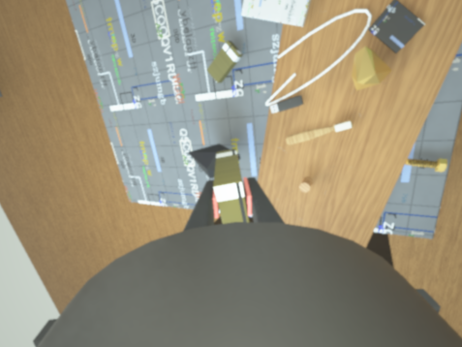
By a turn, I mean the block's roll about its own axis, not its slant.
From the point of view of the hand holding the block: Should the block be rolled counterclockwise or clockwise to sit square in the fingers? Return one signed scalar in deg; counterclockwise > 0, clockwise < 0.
-7

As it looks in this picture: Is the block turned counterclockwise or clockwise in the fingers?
Counterclockwise

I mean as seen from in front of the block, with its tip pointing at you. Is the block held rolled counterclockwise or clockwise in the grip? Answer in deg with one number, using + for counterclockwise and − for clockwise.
-7

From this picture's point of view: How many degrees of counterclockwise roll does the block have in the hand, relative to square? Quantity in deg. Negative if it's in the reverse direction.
7
